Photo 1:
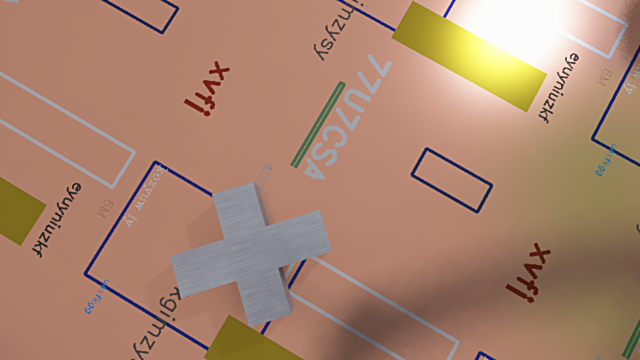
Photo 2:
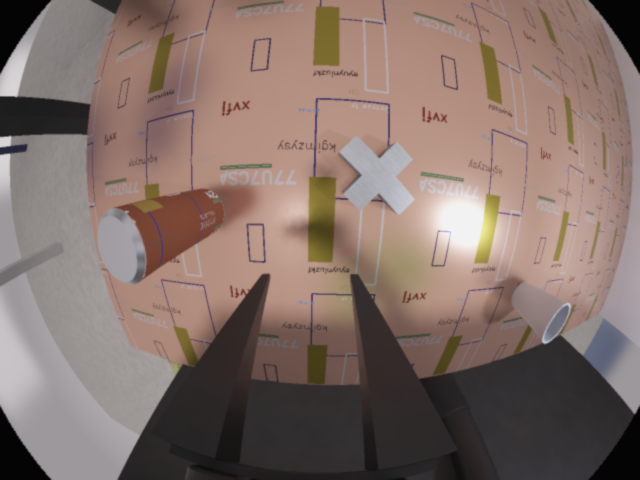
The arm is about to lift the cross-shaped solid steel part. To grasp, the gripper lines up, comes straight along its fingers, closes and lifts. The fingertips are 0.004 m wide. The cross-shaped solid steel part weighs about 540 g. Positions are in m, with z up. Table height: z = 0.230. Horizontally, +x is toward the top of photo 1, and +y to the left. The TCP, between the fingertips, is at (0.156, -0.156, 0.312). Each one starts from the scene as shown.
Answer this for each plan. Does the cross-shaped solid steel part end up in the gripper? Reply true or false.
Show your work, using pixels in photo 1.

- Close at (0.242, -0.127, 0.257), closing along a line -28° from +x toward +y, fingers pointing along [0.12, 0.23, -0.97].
Open fingertips: (232, 307) and (286, 205)
Their height above the table: 0.027 m
Way in: clear.
Between the pads: nothing. They close 0.003 m short of it.
Answer: false

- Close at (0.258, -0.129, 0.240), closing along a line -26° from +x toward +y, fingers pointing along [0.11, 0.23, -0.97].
Open fingertips: (244, 272) and (291, 177)
Their height above the table: 0.010 m
Way in: a finger hits the cross-shaped solid steel part at (244, 287).
Answer: false
